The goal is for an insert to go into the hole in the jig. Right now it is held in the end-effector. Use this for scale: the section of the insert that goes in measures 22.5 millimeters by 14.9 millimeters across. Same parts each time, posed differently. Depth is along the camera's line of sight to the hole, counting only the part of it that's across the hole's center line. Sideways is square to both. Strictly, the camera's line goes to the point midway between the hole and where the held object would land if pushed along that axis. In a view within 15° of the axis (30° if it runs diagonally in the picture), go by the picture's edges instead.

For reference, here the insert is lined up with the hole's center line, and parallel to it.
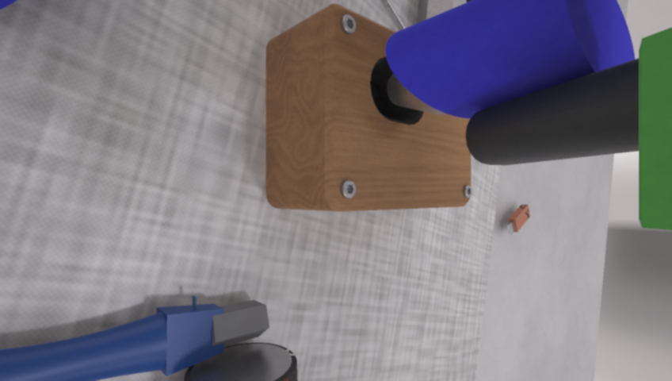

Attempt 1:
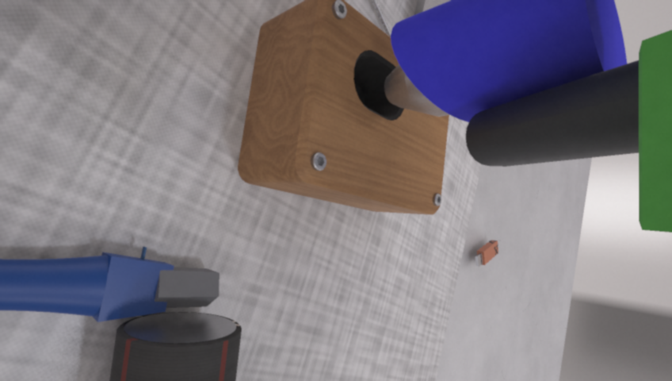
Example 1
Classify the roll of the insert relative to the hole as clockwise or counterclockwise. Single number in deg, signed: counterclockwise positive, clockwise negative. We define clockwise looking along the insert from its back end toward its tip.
4

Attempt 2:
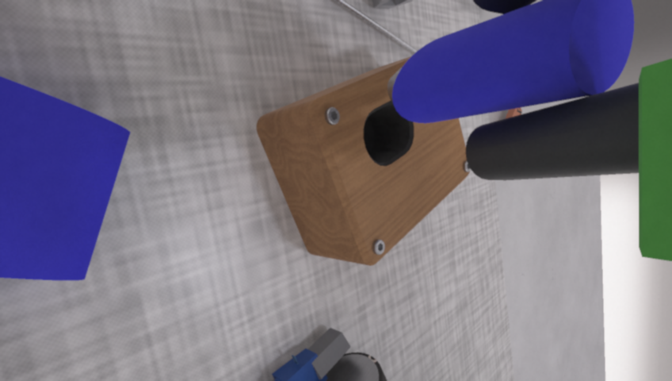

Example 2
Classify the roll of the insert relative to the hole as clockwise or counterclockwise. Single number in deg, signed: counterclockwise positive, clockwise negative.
-2

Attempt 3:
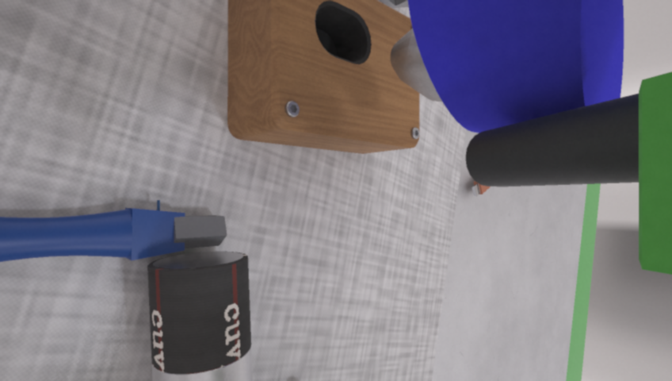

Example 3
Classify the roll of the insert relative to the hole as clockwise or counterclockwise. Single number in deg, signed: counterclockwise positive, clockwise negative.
-30

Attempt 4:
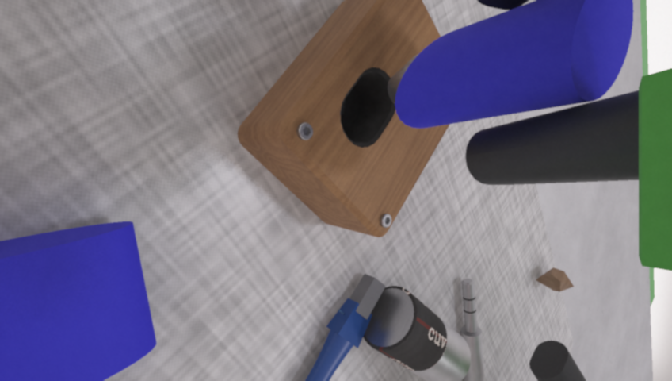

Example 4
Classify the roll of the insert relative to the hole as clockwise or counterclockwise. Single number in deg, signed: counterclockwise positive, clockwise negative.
-22

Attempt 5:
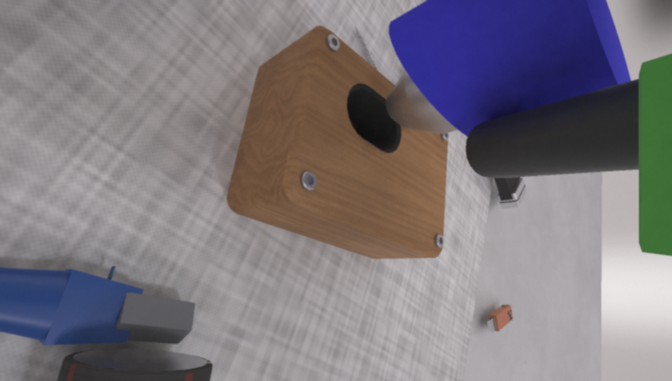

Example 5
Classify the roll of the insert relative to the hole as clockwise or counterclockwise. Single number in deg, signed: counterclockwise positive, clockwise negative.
0

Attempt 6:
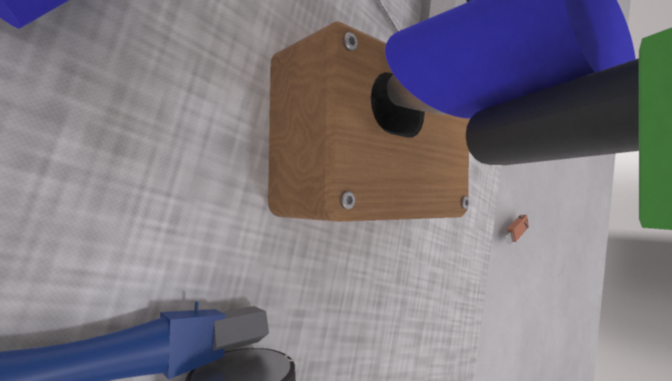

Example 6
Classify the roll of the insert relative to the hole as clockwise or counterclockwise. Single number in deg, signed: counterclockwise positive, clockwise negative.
1

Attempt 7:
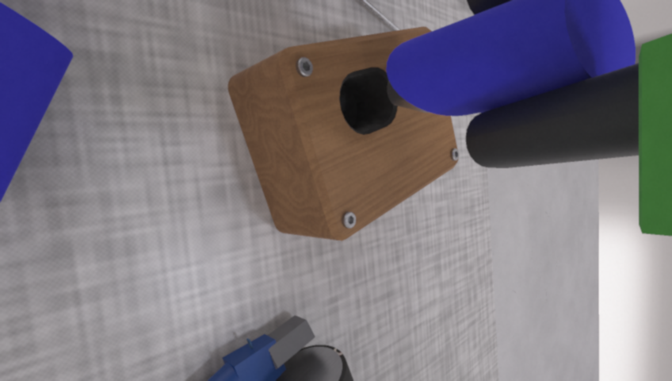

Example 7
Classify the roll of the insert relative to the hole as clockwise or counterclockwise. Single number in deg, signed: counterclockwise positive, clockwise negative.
-13
